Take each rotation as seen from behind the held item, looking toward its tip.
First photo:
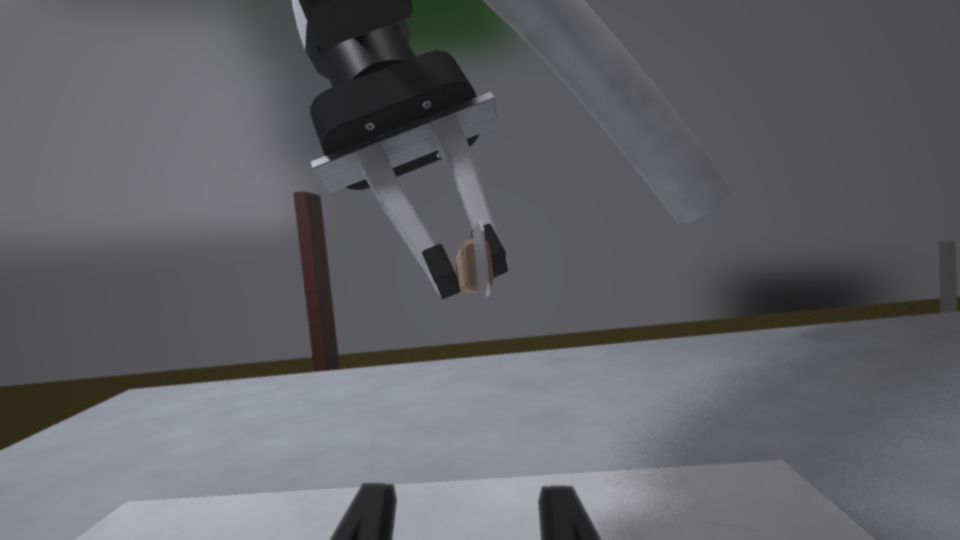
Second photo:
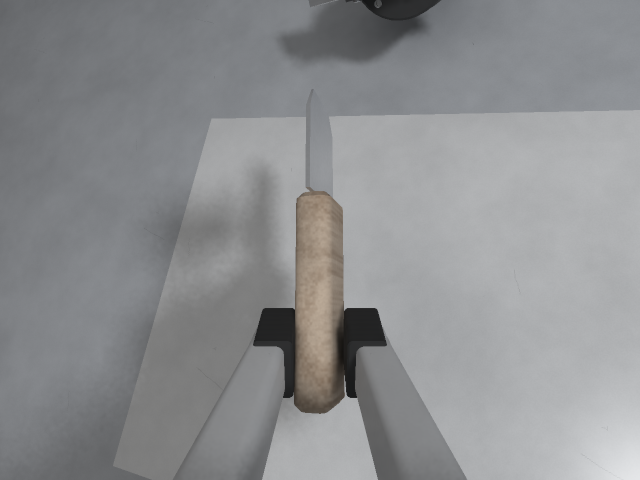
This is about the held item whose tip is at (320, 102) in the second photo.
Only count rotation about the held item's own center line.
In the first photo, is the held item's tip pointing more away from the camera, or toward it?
toward
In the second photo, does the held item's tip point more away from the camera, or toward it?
away
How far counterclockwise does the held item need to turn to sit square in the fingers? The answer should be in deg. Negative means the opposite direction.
-17
